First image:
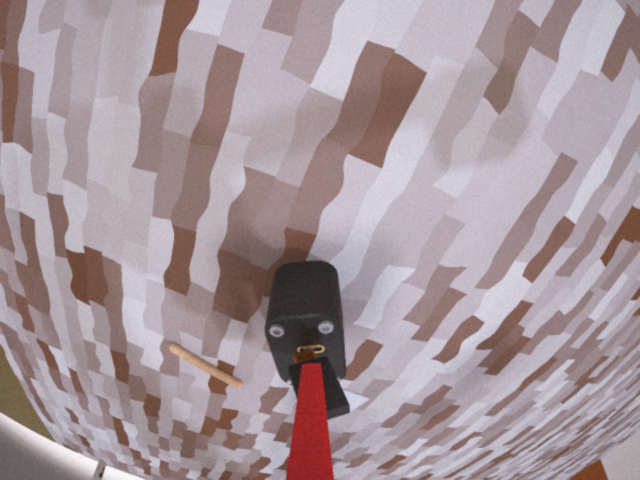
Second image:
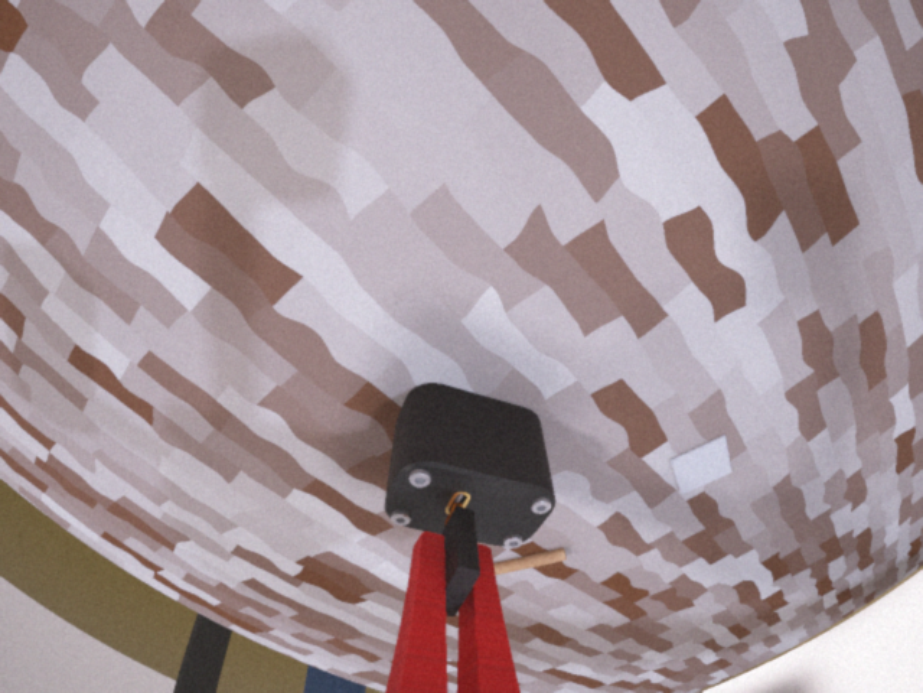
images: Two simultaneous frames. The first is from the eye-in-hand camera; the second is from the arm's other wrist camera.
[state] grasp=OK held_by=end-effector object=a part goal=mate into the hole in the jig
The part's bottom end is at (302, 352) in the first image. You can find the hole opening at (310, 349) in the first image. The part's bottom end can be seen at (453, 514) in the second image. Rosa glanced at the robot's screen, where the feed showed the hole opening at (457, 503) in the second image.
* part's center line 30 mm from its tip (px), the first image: (326, 413)
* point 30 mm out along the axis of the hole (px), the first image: (308, 418)
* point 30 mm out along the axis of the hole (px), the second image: (457, 604)
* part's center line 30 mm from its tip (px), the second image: (456, 590)
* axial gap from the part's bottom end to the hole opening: 1 mm
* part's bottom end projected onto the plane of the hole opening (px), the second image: (453, 510)
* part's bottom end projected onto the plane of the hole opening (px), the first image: (303, 349)

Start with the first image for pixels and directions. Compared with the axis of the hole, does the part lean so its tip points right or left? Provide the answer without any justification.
left

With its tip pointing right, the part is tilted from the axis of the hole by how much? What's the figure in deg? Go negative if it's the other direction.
-17

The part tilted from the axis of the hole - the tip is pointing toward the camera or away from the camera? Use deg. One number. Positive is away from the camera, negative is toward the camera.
8

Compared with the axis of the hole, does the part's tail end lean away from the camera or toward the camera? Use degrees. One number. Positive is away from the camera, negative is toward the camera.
-8

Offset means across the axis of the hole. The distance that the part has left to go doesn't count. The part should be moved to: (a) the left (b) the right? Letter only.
b

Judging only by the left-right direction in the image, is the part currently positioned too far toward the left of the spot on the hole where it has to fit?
Yes

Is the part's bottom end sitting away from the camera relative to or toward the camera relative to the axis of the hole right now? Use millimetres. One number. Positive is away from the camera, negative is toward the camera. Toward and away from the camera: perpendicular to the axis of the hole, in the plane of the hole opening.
0
